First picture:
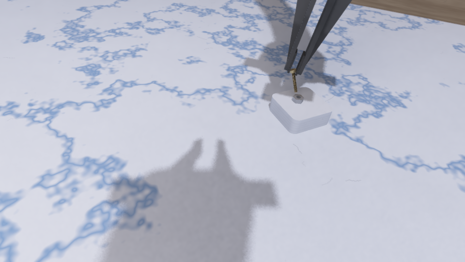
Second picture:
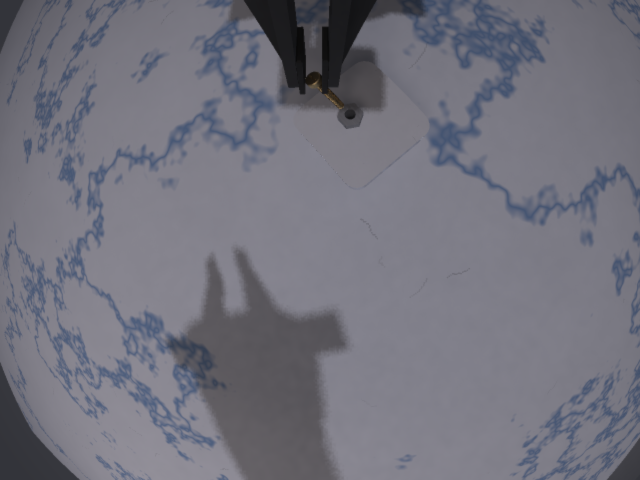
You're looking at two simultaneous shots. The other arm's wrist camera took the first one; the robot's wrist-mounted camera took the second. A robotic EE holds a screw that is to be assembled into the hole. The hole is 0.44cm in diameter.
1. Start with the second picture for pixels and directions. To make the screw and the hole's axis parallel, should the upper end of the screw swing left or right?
Right

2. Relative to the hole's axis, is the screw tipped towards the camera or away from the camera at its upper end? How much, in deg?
Away, 11°

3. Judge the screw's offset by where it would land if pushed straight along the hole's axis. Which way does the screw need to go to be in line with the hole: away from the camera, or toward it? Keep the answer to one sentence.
It needs to go toward the camera.
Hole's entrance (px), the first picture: (298, 97)
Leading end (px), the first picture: (295, 91)
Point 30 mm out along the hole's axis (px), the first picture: (306, 68)
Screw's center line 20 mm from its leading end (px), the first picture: (293, 71)
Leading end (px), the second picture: (340, 105)
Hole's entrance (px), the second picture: (350, 114)
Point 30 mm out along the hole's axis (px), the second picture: (345, 83)
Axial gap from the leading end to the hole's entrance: 3.3 mm
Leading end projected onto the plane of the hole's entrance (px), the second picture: (341, 108)
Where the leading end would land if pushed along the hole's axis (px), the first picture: (295, 94)

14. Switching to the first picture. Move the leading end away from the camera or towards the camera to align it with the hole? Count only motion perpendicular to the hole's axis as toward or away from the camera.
Towards

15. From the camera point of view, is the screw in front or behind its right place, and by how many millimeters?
Behind, 2.4 mm
